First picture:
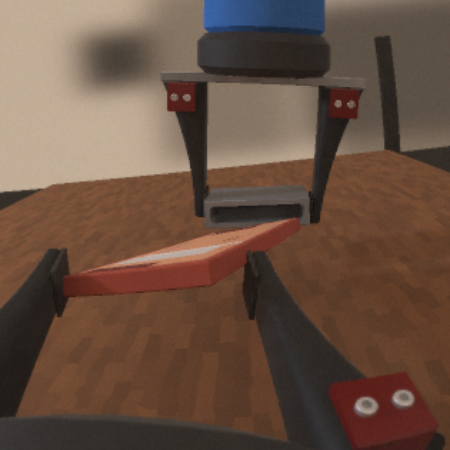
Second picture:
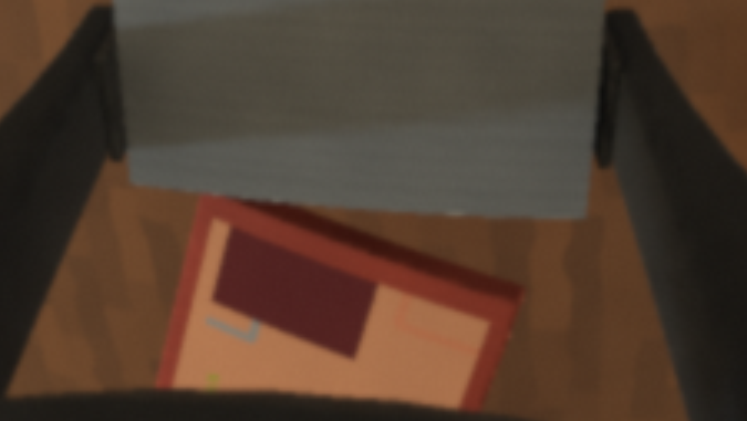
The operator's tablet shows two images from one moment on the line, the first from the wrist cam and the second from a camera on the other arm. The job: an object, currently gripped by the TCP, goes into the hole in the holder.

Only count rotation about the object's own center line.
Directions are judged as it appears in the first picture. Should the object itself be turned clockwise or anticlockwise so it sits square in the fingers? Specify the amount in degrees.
12° clockwise
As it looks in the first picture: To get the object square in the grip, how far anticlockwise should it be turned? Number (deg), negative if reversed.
-12
